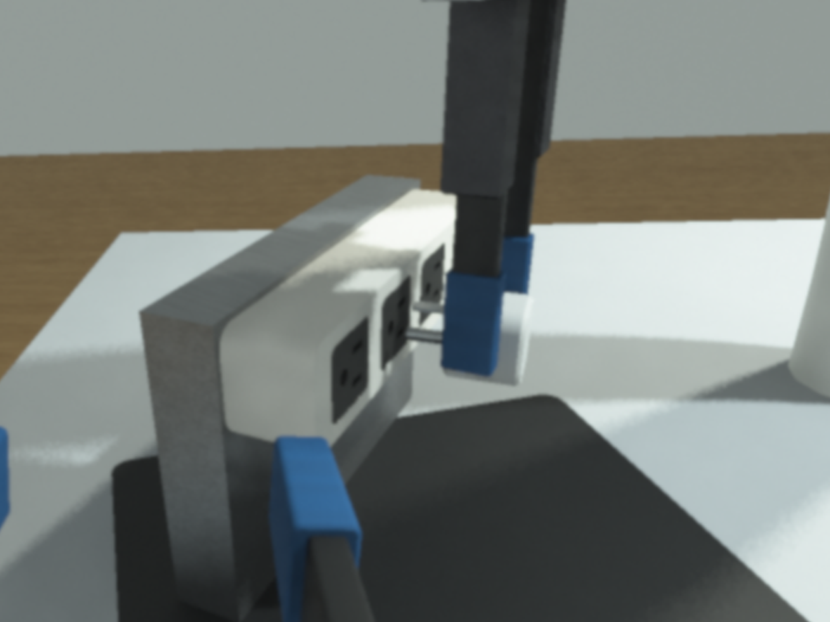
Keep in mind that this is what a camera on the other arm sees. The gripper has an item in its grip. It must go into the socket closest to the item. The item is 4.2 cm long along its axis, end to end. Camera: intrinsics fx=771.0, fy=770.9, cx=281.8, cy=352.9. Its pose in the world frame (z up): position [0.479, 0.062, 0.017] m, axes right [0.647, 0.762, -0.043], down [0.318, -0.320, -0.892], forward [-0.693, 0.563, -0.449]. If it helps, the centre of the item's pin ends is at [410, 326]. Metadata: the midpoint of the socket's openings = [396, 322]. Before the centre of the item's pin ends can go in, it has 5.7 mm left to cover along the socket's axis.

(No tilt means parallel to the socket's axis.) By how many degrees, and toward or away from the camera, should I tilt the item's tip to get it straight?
6.4 degrees, away from the camera.

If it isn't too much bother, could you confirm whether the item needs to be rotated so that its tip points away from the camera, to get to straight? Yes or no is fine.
Yes

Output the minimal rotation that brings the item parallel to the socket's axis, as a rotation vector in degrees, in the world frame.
[0, 0, -7]

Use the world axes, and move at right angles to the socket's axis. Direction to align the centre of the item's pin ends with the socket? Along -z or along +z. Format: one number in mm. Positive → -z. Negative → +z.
-1

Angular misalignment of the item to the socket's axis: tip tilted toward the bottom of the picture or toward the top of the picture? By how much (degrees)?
2.7° down

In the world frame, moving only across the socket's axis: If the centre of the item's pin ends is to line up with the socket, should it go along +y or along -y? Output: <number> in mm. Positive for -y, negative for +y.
0

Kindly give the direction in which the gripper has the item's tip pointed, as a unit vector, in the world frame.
[-0.88, -0.47, 0.01]
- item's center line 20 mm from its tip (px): [463, 333]
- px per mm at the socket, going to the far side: 0.8
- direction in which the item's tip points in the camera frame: [-0.93, -0.14, 0.34]
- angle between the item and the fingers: 90.3°
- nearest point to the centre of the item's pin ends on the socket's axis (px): [410, 324]
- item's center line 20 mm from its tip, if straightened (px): [462, 335]
